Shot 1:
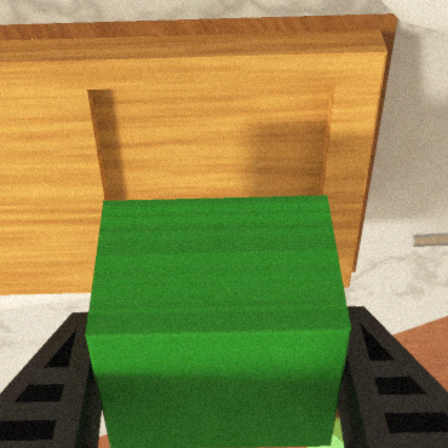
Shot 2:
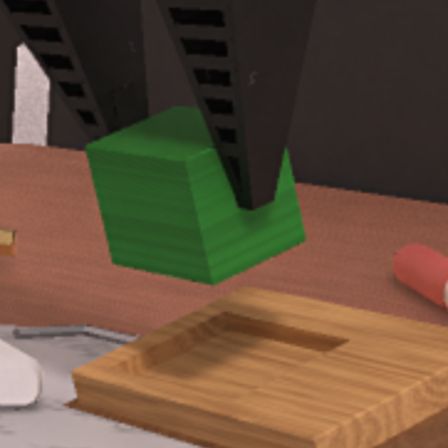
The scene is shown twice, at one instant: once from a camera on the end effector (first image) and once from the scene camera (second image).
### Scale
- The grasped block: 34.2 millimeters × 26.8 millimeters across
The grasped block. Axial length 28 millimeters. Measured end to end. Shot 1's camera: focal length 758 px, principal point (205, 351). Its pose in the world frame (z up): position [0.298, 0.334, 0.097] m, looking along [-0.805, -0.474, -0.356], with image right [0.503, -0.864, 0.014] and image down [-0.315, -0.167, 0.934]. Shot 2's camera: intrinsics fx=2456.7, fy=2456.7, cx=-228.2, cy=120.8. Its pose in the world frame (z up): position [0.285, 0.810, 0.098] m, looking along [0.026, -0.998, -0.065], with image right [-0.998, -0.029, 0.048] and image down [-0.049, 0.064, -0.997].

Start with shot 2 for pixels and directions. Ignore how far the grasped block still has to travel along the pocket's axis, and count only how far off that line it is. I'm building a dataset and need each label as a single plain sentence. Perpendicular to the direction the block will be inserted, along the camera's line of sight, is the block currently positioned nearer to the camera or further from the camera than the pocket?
It is positioned further from the camera.
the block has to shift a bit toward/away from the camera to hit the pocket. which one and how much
toward, 0.8 mm
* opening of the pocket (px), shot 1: (213, 171)
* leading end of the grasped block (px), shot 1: (216, 261)
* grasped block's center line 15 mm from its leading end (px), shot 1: (217, 327)
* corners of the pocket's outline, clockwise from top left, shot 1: (87, 89), (335, 82), (318, 239), (111, 244)
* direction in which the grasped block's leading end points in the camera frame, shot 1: [-0.01, -0.76, 0.65]
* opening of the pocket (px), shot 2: (227, 354)
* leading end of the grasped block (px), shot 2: (208, 253)
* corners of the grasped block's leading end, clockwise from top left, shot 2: (112, 265), (203, 223), (307, 241), (213, 286)
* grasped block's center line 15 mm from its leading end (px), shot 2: (193, 189)
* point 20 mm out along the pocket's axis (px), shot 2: (208, 270)
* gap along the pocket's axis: 2.34 cm
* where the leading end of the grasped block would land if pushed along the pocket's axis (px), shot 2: (230, 352)
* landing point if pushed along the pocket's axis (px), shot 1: (214, 176)
